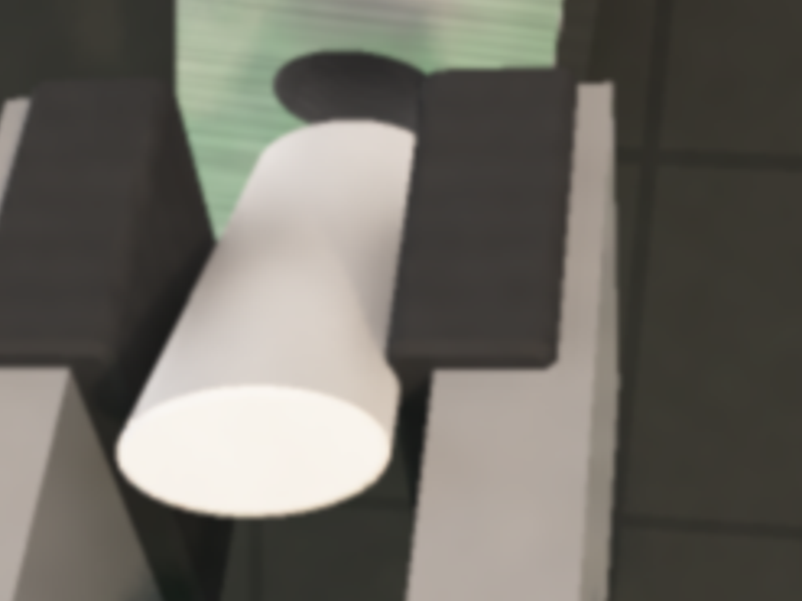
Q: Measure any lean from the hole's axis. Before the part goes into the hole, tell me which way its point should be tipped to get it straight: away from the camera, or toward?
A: Toward

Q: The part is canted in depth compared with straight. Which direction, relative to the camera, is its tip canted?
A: Away from the camera

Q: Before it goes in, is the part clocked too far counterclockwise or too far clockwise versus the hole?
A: counterclockwise

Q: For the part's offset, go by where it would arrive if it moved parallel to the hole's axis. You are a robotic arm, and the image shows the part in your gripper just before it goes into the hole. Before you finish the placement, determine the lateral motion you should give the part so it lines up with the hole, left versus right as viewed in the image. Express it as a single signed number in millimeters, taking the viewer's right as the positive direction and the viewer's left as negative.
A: -1 mm

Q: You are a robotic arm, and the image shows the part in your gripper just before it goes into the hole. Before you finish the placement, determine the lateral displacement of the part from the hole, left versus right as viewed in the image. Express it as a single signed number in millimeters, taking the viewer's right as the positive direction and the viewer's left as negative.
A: +1 mm
